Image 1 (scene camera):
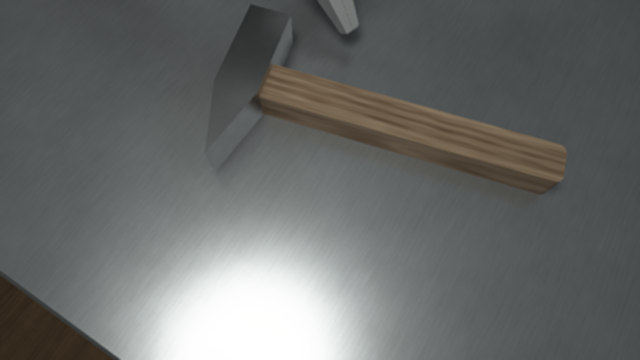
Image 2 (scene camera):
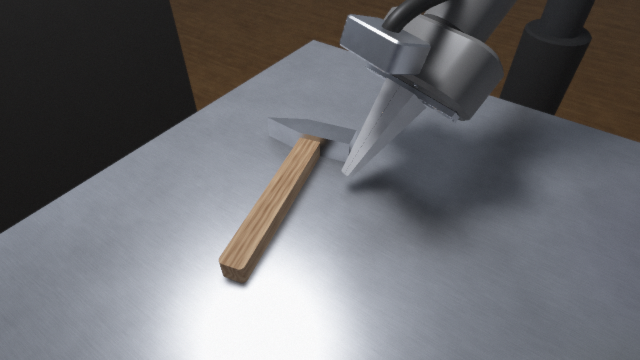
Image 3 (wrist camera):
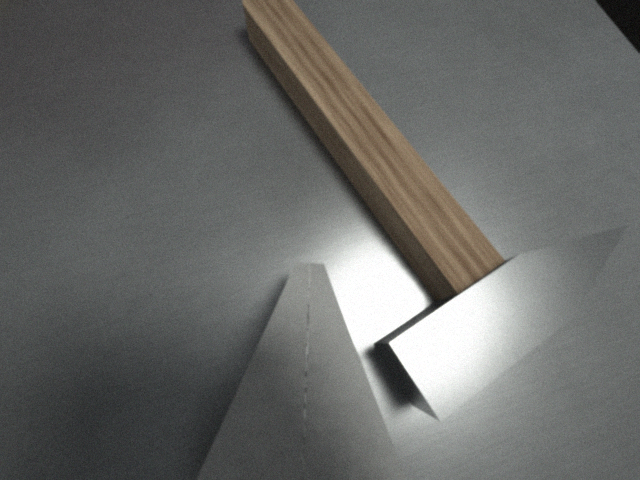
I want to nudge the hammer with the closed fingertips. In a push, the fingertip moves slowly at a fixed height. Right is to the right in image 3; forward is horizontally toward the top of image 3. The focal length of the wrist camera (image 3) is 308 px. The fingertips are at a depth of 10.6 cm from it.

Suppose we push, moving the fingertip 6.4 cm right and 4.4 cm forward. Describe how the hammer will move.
It slides, and turns clockwise by about 45° (seen from above).

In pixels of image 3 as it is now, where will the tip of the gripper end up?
(470, 164)

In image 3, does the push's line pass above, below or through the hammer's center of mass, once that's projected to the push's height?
Above it

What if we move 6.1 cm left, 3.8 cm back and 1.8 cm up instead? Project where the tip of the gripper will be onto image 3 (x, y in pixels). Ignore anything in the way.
(55, 401)

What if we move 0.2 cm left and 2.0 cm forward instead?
(305, 216)

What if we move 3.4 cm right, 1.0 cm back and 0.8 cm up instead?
(418, 296)

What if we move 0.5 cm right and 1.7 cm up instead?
(327, 256)

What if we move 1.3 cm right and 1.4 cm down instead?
(342, 278)
